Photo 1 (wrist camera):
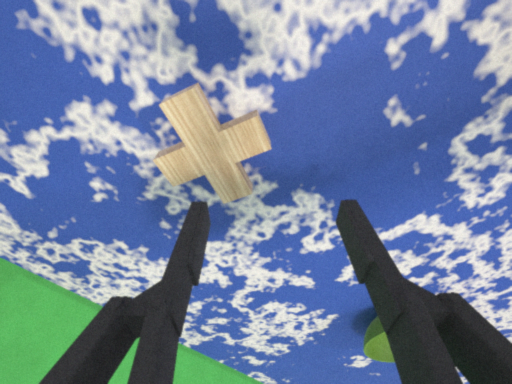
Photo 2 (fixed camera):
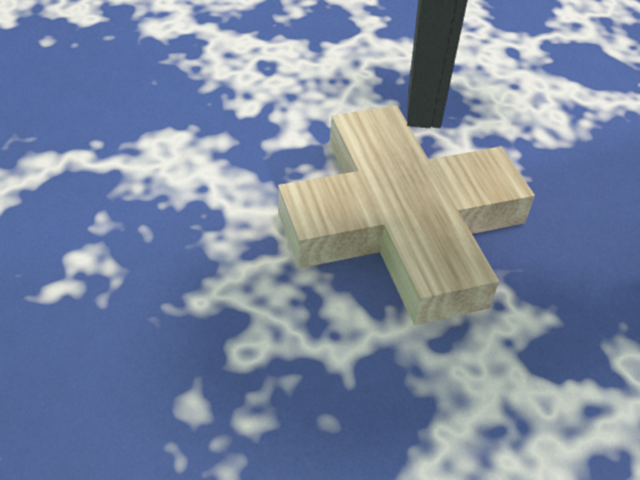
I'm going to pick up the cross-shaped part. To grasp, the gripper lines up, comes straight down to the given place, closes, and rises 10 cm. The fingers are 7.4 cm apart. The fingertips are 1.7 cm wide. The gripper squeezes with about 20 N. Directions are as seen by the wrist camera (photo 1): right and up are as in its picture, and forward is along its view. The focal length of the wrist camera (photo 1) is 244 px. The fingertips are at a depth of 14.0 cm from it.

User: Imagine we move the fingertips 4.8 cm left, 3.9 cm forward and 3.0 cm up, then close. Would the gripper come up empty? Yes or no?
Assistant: No
